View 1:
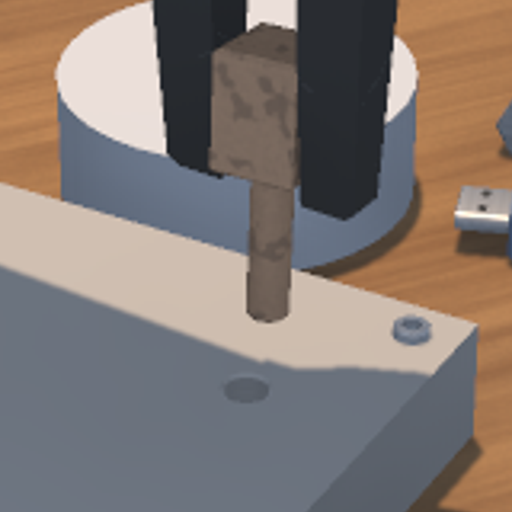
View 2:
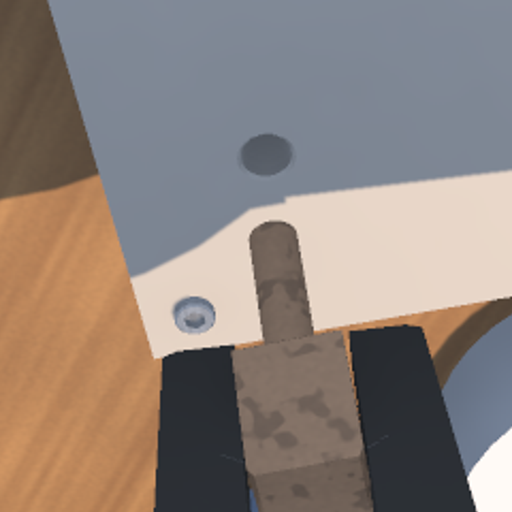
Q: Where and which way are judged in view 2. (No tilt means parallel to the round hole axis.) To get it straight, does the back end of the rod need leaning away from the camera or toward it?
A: Toward the camera
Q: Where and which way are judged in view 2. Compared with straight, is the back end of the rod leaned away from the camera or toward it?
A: Away from the camera
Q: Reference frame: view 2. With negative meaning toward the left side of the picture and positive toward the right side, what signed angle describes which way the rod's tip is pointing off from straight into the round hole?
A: -2°
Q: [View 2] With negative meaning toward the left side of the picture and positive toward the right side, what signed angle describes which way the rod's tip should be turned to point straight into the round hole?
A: +2°
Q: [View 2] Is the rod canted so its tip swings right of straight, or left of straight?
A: Left
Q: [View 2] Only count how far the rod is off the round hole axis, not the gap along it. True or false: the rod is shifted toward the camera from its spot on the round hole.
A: False
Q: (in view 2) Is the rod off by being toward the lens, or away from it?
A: Away from the lens, 3.7 mm.
